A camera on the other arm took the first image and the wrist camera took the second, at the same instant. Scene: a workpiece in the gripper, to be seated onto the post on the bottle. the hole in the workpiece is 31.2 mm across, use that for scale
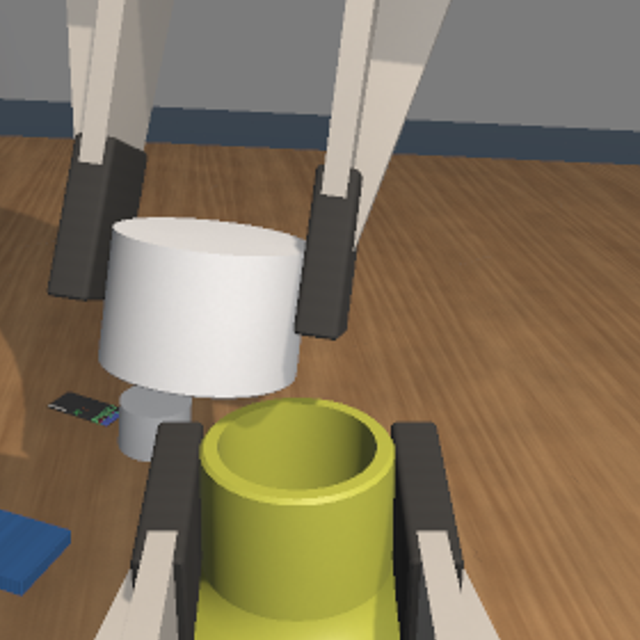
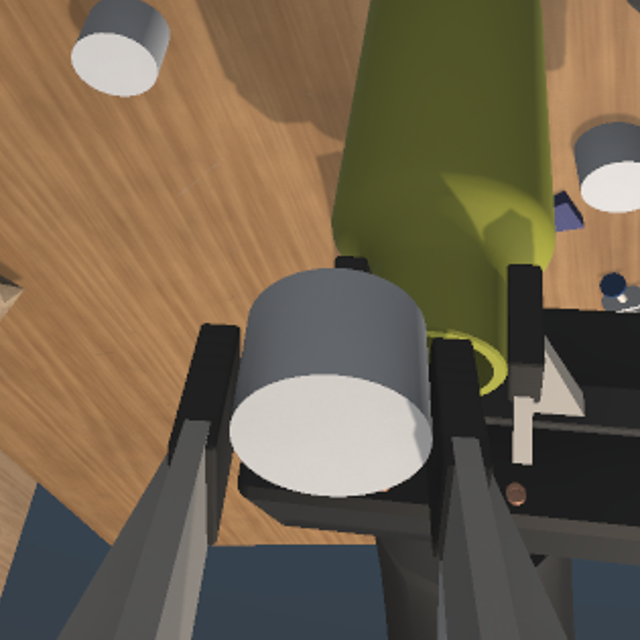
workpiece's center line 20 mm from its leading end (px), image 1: x=211, y=249
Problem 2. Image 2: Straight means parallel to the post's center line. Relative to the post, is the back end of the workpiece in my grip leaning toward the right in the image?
Yes
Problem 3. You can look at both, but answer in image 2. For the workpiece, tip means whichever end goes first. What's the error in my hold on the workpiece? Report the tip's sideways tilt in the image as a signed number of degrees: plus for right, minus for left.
-5°
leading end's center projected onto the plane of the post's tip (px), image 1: x=198, y=384
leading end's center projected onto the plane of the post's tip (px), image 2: x=338, y=312
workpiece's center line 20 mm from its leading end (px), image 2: x=331, y=426
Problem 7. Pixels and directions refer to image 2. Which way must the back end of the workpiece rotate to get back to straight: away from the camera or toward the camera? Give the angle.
Away from the camera, 11°
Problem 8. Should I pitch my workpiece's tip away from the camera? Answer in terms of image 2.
No.
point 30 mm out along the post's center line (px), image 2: x=423, y=527
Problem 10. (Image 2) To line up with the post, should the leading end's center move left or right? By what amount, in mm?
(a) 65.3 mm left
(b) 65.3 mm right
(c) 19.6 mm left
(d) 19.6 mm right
d
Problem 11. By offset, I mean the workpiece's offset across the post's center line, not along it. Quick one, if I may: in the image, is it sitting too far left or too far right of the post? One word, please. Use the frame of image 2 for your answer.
left
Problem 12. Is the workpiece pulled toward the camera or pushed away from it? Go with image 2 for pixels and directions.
pulled
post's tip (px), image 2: x=433, y=367
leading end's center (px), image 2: x=336, y=329
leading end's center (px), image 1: x=198, y=364
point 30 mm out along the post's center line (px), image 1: x=297, y=256
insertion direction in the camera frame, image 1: [0.00, 0.98, 0.19]
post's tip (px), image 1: x=297, y=443
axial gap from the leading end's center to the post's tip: 3.6 mm
